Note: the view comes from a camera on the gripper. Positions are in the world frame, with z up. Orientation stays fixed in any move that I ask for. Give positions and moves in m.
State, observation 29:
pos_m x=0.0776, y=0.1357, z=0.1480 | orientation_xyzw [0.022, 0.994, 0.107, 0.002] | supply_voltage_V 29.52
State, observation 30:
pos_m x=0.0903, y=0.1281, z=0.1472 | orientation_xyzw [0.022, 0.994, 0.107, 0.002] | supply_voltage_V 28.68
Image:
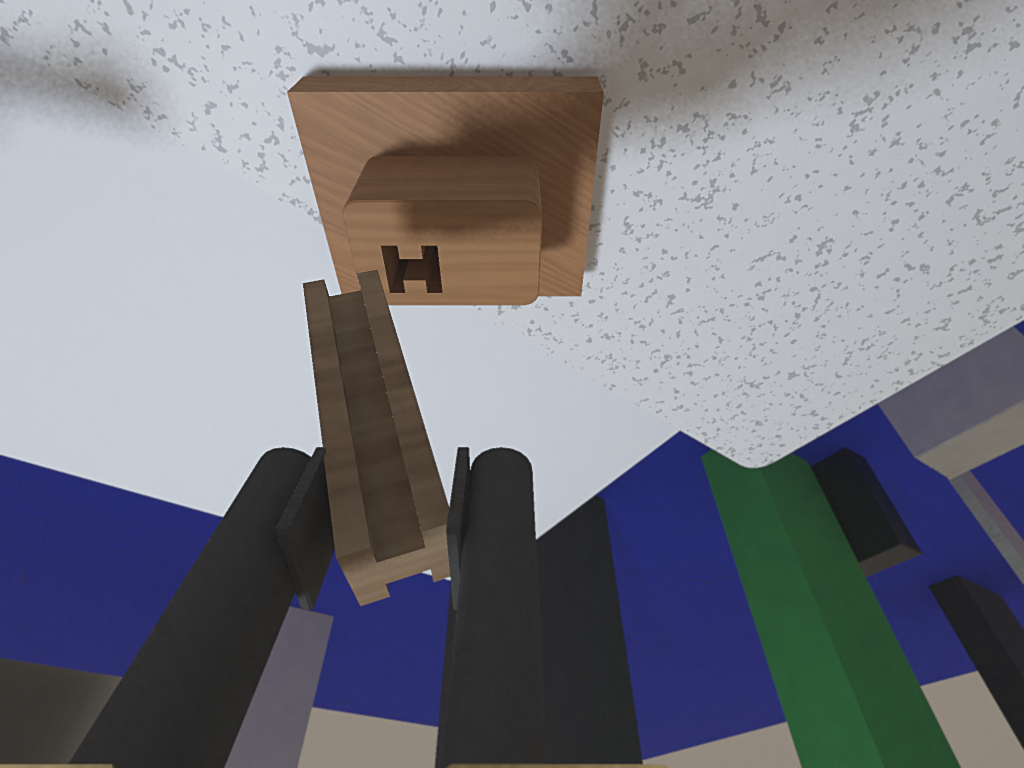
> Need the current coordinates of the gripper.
x=0.0903, y=0.1281, z=0.1472
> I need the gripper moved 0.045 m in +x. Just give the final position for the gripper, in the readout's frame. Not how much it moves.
x=0.1353, y=0.1281, z=0.1472
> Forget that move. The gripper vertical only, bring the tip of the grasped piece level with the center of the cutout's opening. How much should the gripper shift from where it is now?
x=0.0000, y=0.0000, z=-0.0411
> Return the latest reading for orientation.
[0.022, 0.994, 0.107, 0.002]
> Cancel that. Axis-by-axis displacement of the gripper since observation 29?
x=0.0127, y=-0.0076, z=-0.0008
